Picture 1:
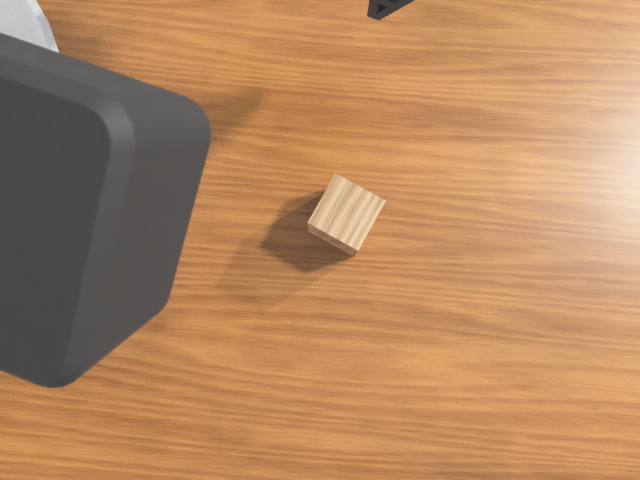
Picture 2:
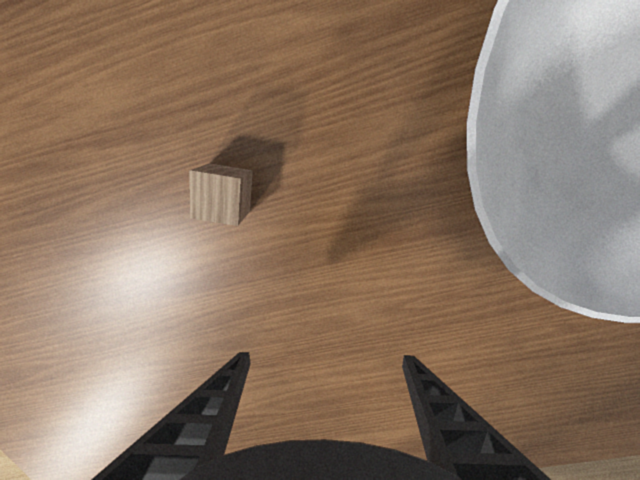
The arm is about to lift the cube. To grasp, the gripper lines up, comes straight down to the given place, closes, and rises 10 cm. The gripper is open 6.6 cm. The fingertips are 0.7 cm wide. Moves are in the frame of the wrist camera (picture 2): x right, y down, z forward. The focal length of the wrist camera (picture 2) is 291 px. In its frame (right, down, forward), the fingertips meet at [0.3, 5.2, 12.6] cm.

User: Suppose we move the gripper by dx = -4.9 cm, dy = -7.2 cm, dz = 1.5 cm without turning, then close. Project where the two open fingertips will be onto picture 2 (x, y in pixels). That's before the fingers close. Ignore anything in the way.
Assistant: [156, 197] and [291, 198]

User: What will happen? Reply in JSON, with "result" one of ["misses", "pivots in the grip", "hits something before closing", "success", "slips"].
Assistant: {"result": "success"}

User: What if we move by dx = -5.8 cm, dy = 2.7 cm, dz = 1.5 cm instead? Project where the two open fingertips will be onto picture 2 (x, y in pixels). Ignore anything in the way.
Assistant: [138, 400] and [273, 404]

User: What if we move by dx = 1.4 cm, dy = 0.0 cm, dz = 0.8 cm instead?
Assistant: [284, 351] and [428, 354]
